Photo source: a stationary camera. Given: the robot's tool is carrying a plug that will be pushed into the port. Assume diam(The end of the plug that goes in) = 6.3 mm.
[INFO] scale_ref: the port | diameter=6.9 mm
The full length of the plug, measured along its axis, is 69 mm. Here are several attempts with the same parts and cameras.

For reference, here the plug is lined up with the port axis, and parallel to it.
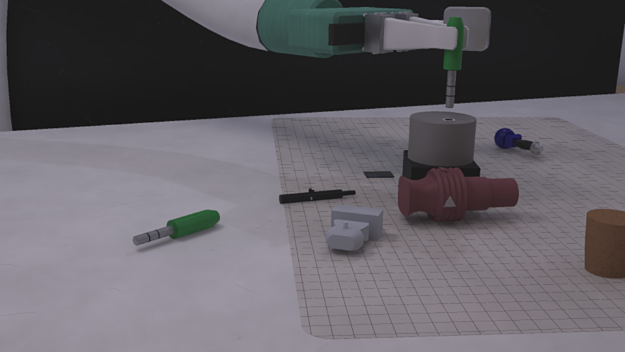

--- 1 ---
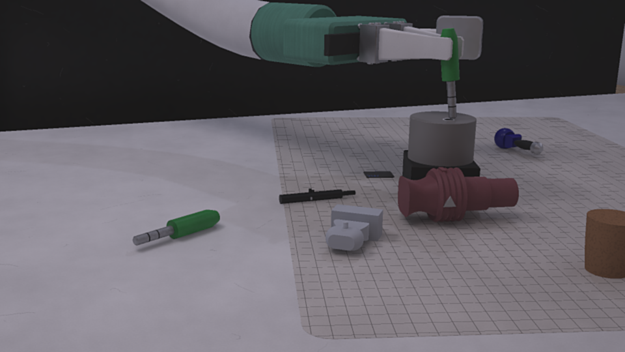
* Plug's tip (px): [452, 118]

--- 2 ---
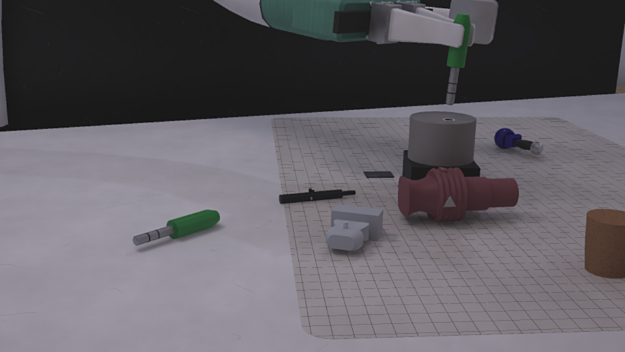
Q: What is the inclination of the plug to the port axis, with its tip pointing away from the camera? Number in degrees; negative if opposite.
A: 3
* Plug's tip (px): [449, 104]

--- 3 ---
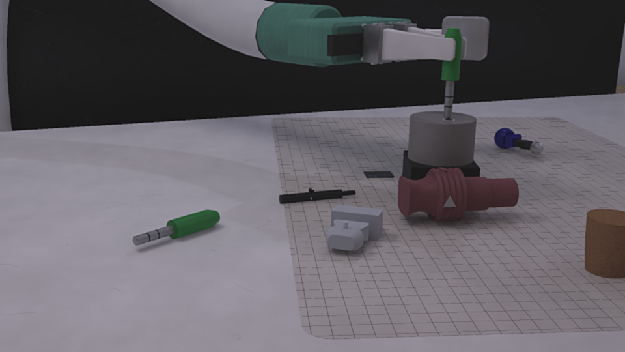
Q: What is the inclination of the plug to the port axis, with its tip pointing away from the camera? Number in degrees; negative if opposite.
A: 0
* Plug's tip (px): [447, 118]

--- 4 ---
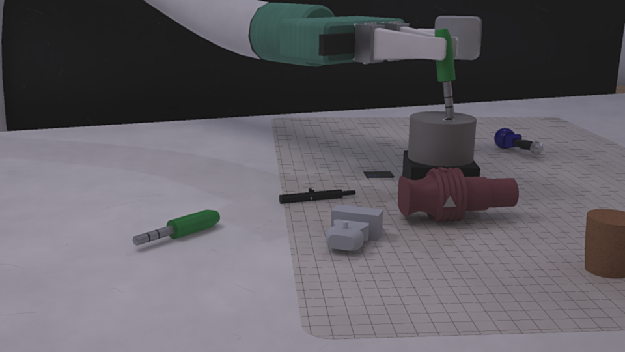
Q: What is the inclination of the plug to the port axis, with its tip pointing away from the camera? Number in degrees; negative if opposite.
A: 0
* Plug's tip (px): [450, 118]

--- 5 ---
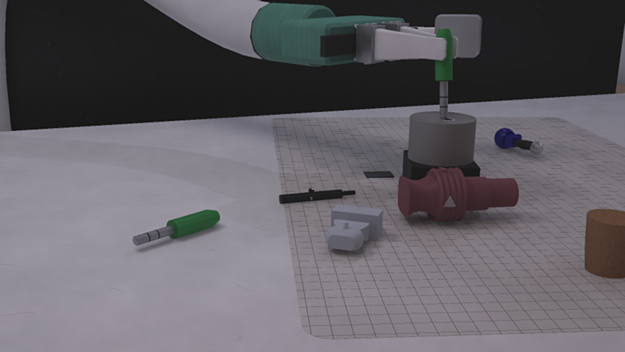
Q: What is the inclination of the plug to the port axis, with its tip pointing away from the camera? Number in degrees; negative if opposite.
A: -5
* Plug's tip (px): [443, 118]

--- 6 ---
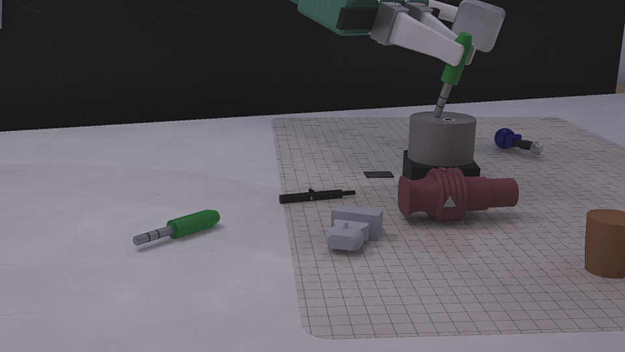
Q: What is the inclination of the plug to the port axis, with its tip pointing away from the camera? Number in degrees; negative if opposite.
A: 10
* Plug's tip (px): [436, 116]
